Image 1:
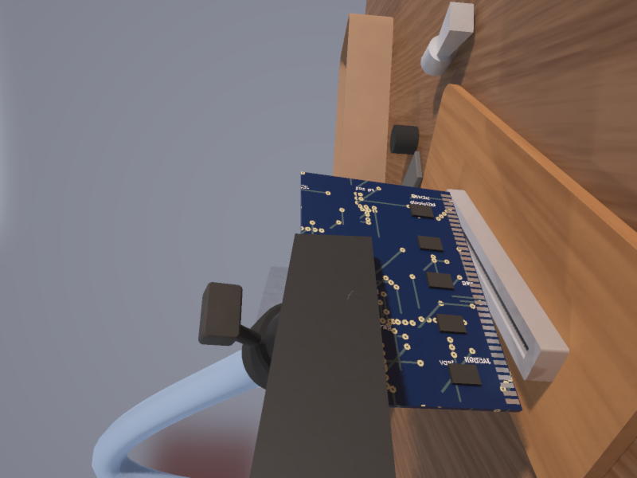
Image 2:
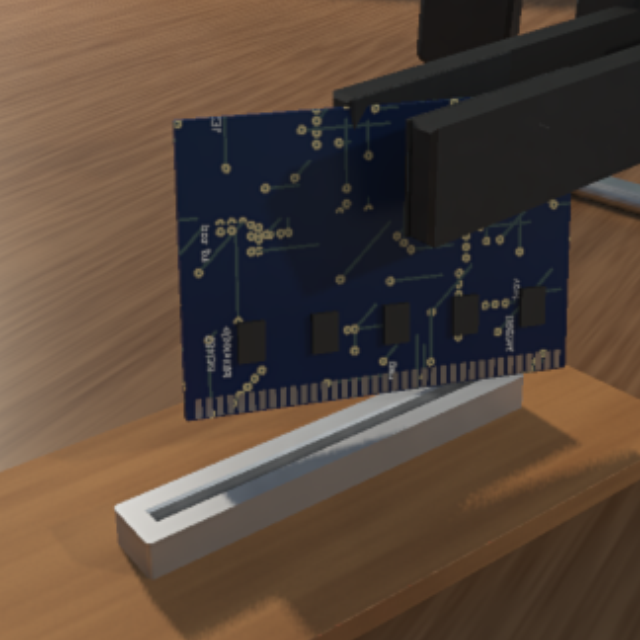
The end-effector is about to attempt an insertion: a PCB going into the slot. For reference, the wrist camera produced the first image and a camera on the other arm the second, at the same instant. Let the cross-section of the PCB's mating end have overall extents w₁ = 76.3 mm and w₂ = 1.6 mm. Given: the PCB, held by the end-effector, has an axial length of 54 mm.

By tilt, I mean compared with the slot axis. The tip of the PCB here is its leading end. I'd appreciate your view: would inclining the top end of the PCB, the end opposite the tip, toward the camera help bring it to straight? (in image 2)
Yes
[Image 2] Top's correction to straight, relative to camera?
8° toward the camera.
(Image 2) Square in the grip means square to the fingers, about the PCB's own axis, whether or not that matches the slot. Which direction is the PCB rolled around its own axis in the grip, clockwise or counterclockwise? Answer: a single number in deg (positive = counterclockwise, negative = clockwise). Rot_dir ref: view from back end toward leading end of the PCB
-17
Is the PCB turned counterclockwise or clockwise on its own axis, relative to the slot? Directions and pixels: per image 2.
Clockwise
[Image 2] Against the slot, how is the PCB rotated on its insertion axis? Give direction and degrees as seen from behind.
Clockwise 17°
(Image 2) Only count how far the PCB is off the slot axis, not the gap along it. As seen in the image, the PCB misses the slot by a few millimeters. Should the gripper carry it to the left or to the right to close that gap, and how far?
To the left, 8 mm
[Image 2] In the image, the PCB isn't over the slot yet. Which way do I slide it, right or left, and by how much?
Left, 8 mm
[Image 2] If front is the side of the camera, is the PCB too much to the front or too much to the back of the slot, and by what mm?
Too much to the back, 9 mm.
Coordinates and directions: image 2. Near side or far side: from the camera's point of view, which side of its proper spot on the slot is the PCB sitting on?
Far side
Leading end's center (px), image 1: [478, 281]
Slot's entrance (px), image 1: [476, 261]
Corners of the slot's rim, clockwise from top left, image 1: [447, 203], [526, 346], [522, 354], [446, 209]
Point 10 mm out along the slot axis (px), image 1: [446, 259]
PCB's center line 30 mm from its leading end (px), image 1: [383, 272]
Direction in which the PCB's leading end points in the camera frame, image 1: [0.98, 0.11, 0.18]
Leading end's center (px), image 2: [382, 392]
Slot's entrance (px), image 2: [335, 435]
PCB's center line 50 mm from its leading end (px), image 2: [381, 128]
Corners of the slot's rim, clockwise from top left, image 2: [151, 509], [479, 368], [490, 373], [160, 518]
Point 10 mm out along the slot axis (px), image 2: [335, 387]
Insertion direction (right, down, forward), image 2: [0.07, 0.95, 0.32]
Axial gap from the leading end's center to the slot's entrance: 4 mm
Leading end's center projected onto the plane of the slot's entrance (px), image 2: [381, 410]
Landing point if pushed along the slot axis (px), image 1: [490, 282]
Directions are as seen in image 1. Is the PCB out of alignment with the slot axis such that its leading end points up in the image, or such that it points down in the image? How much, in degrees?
Down, 2°
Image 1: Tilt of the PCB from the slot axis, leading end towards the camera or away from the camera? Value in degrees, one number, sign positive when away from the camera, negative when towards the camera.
8
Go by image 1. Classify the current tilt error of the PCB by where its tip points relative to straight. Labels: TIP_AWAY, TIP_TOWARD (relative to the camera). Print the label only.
TIP_AWAY
